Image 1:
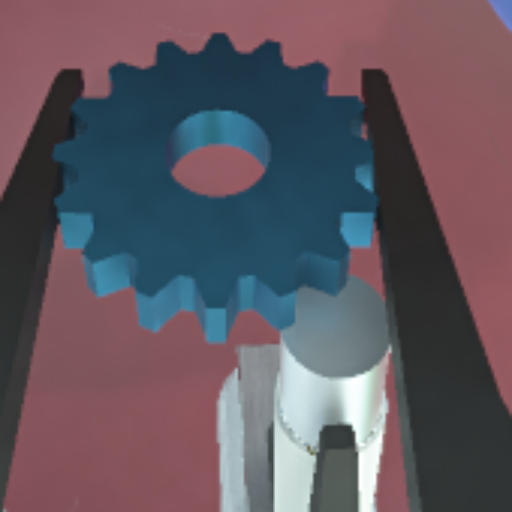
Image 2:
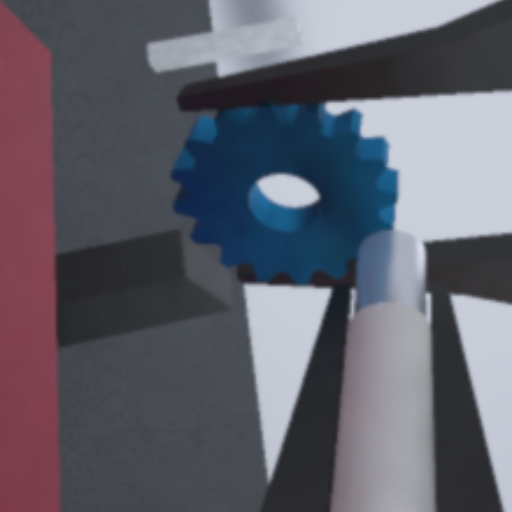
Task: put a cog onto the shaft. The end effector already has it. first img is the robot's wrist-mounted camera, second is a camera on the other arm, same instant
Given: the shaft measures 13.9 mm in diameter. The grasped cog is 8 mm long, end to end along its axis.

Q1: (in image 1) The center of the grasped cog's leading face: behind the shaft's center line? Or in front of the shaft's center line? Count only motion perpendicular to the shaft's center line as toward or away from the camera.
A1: Behind
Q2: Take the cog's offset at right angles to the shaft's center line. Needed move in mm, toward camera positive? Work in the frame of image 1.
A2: 19 mm
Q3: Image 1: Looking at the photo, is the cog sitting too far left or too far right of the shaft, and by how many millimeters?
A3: Too far left, 15 mm
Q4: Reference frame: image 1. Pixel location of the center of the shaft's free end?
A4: (335, 322)
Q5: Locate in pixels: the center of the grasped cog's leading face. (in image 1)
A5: (218, 185)
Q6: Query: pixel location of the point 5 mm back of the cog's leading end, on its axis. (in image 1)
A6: (217, 163)
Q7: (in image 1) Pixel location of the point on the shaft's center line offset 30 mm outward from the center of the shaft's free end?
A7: (346, 170)
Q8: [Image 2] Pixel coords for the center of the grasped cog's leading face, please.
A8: (284, 203)
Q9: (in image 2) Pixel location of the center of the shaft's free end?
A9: (392, 254)
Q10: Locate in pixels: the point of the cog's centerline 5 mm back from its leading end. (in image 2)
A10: (289, 188)
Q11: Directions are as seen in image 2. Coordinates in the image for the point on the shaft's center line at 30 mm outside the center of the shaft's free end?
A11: (395, 166)
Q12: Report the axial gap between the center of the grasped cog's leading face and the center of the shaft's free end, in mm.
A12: 1 mm
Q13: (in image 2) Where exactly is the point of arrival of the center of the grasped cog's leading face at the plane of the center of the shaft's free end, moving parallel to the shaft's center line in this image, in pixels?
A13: (284, 206)
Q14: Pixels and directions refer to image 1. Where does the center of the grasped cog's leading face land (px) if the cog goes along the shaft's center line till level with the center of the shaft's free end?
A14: (218, 189)
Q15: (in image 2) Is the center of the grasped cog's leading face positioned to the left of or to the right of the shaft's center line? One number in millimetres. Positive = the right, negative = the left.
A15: -23
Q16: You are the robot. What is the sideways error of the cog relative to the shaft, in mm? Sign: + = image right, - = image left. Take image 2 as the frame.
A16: -23 mm
